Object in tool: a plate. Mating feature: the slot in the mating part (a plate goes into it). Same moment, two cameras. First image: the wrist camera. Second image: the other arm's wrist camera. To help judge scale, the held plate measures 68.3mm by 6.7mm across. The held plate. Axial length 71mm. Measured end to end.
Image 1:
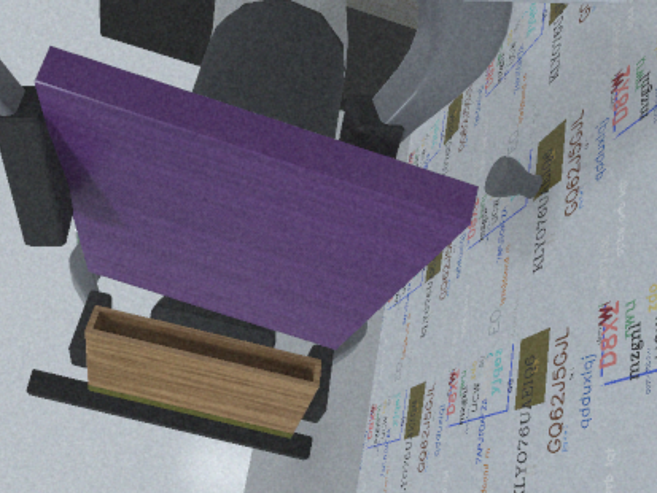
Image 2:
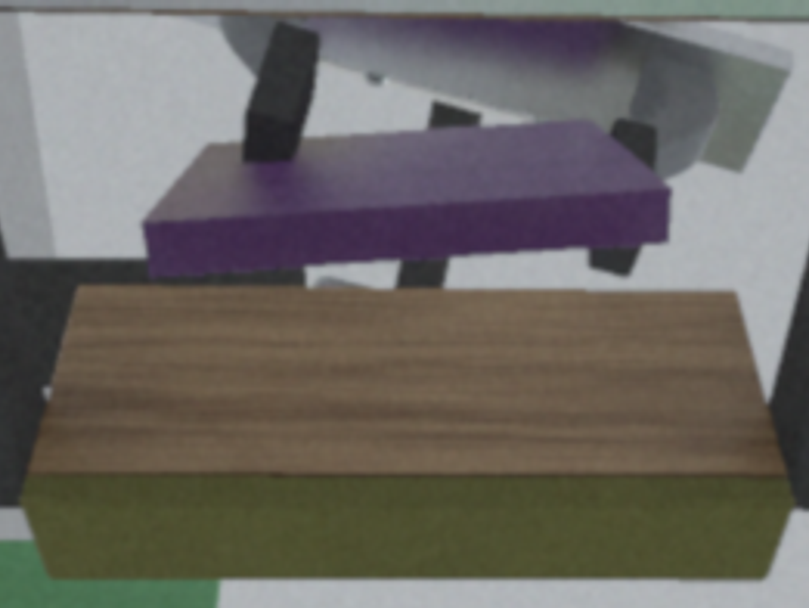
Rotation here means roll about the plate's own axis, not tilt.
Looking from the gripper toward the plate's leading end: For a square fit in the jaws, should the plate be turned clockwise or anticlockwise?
Anticlockwise
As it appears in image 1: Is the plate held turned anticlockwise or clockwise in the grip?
Clockwise
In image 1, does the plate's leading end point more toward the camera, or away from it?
Away
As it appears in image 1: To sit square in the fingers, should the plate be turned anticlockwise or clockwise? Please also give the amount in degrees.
17° anticlockwise
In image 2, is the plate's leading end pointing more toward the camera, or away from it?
Toward
